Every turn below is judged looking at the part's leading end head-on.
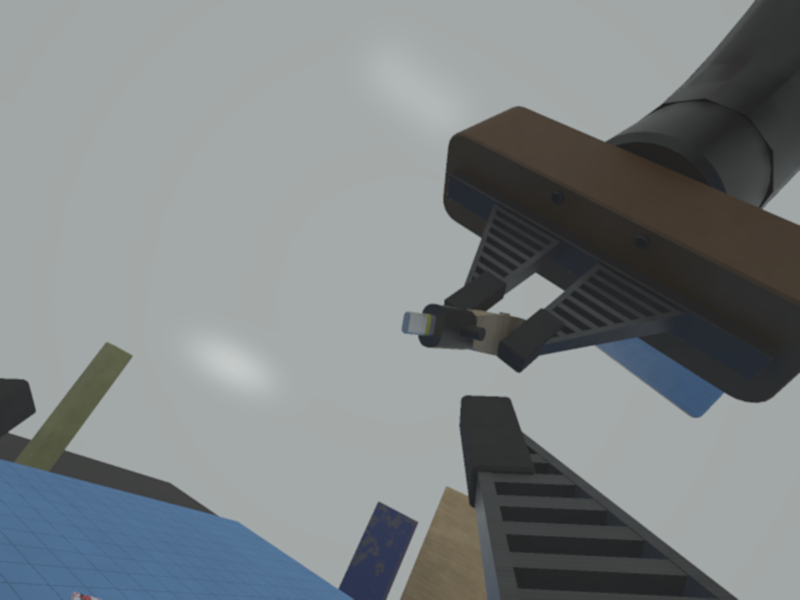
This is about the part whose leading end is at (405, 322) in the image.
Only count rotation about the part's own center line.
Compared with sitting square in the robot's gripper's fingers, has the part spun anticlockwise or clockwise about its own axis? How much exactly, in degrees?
25° anticlockwise
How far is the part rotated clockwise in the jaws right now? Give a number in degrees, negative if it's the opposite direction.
-25
